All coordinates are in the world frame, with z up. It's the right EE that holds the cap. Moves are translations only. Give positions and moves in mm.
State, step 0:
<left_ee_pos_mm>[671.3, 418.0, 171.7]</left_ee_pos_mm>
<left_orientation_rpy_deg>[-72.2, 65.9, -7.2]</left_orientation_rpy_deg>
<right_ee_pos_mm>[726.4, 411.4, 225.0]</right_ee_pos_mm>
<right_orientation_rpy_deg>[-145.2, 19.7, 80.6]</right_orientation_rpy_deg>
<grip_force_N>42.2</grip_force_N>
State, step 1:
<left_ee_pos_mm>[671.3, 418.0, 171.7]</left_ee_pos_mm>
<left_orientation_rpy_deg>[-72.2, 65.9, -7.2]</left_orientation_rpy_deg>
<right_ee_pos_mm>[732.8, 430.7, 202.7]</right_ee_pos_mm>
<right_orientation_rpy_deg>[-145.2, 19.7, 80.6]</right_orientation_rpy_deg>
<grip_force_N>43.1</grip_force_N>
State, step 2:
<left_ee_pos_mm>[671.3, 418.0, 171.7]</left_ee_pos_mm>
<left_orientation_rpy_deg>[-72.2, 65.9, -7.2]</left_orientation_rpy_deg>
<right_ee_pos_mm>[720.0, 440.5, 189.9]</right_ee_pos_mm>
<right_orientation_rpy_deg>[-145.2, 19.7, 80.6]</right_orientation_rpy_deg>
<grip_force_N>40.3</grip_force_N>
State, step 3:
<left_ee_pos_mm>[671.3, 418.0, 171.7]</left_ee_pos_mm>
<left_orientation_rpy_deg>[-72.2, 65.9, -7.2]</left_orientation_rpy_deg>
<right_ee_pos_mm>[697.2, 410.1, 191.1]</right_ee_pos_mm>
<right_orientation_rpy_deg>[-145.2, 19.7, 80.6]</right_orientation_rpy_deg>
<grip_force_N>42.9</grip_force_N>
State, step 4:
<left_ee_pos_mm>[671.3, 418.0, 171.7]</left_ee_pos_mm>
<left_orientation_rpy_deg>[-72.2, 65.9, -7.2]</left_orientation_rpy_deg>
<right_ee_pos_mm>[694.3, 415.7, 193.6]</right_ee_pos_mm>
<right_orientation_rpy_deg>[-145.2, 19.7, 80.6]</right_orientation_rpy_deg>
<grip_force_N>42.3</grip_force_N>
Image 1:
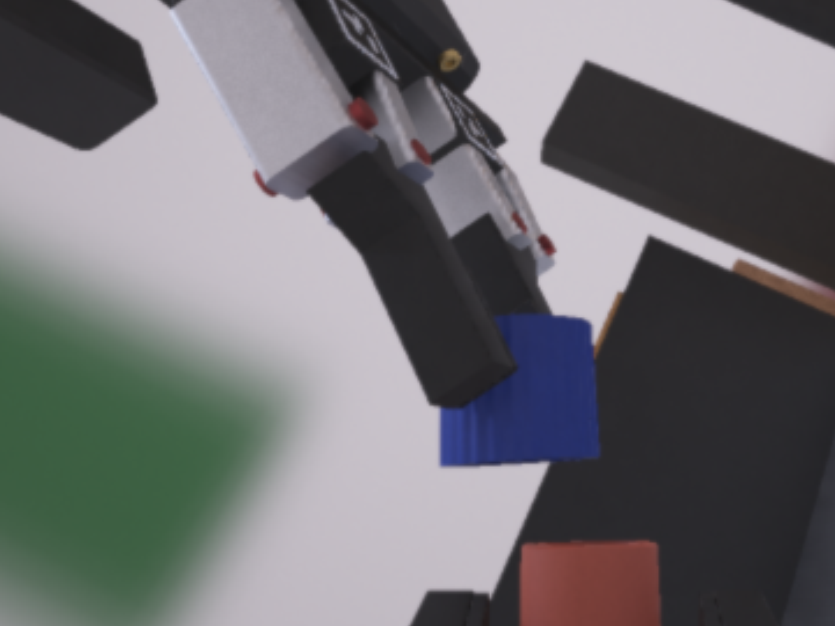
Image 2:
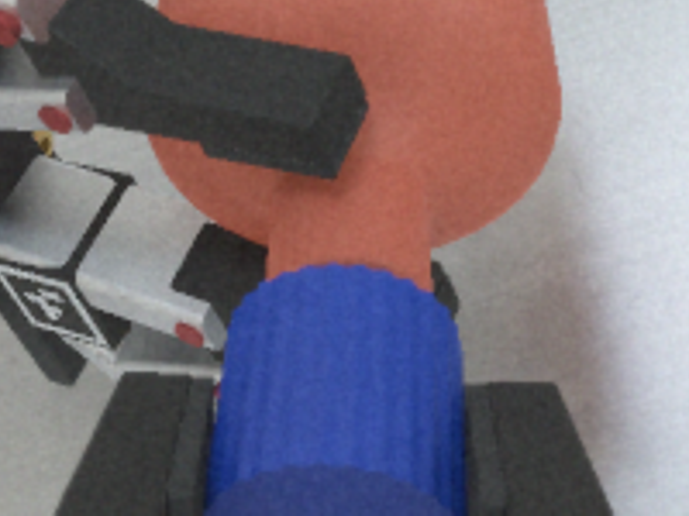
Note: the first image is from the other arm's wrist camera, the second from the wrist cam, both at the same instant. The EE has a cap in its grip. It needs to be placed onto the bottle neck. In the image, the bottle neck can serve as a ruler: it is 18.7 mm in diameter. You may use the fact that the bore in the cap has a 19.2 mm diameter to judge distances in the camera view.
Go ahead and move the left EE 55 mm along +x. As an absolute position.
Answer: [726.3, 418.0, 171.7]
